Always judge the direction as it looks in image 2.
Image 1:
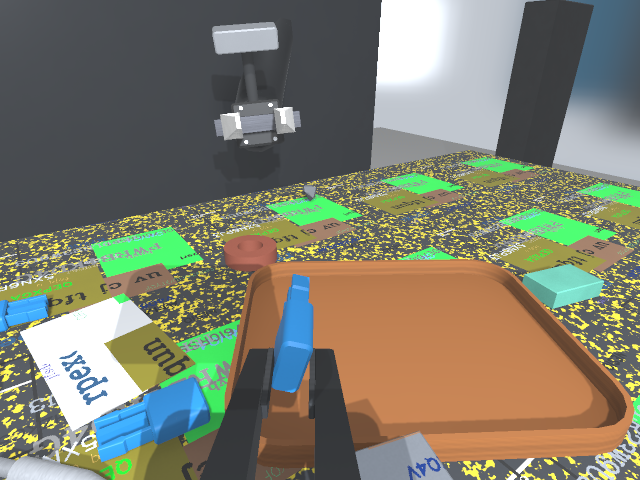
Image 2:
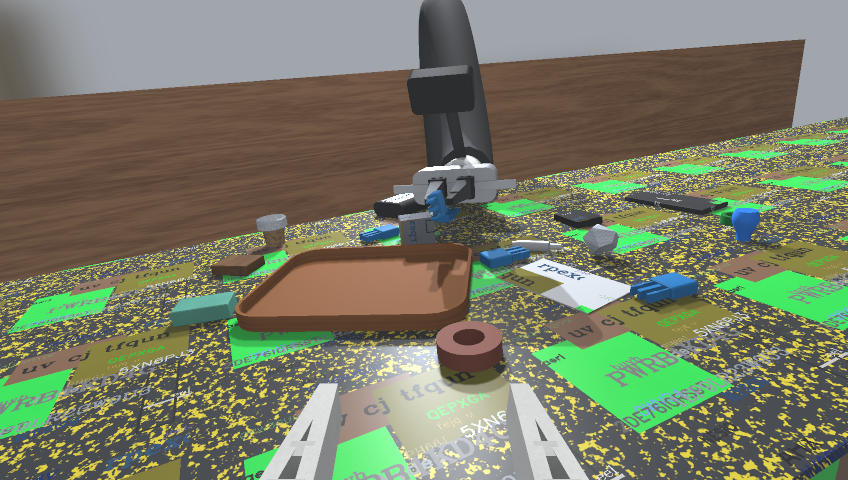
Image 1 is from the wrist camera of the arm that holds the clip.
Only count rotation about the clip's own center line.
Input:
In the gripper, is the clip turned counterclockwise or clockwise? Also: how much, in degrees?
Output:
15° counterclockwise
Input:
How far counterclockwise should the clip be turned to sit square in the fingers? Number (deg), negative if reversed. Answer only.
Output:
-15
